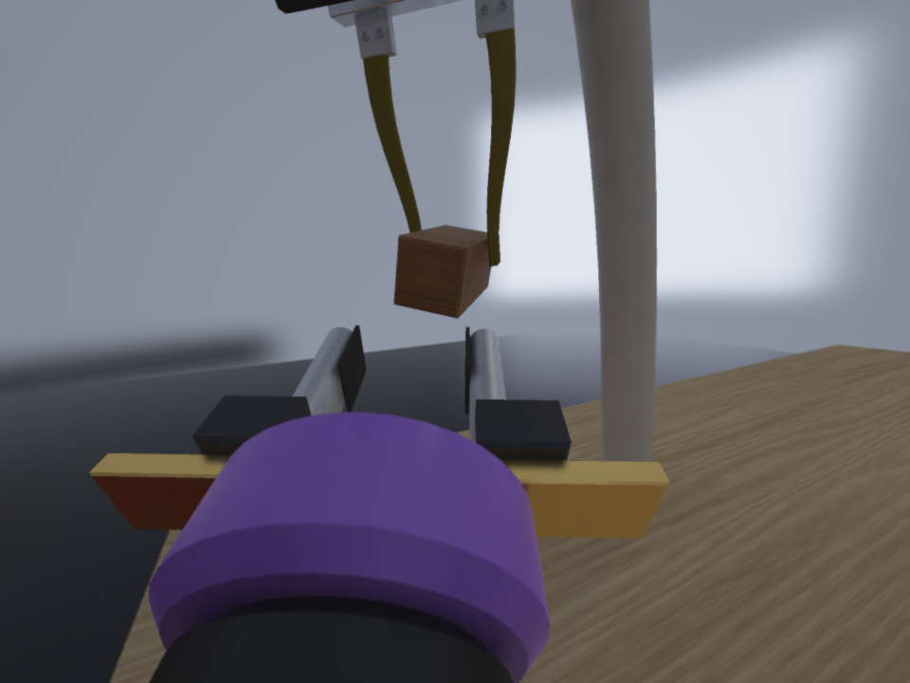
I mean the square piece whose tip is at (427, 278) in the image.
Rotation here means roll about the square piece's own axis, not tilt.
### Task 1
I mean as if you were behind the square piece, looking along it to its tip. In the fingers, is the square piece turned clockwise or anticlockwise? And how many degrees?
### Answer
13° anticlockwise
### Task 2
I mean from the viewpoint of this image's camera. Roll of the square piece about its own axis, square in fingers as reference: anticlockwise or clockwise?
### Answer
clockwise
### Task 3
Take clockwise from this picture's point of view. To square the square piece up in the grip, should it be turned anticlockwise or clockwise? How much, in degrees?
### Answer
13° anticlockwise
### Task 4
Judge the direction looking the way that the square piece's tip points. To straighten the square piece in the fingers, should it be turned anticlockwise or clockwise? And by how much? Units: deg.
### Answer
13° clockwise
